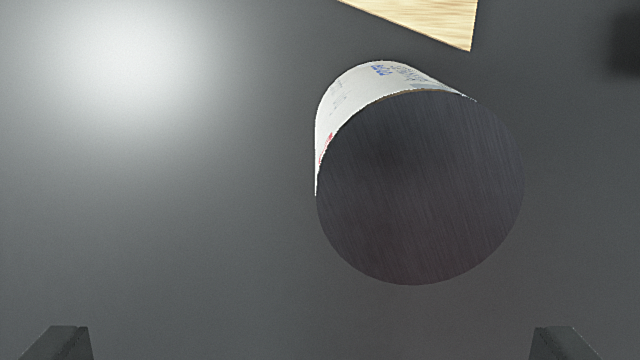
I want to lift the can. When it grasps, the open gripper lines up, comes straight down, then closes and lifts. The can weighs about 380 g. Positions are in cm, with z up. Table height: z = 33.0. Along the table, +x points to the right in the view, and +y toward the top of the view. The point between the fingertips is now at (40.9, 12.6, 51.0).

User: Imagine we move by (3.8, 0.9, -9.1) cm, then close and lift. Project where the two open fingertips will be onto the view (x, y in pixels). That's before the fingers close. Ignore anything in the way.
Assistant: (290, 173) and (526, 174)

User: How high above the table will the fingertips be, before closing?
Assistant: 8.9 cm

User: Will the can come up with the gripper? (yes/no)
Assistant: yes

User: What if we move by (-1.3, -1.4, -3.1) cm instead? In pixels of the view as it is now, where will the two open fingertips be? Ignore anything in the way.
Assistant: (107, 314) and (431, 315)

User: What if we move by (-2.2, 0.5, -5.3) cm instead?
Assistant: (95, 224) and (389, 225)

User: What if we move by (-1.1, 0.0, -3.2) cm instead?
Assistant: (104, 272) and (439, 273)
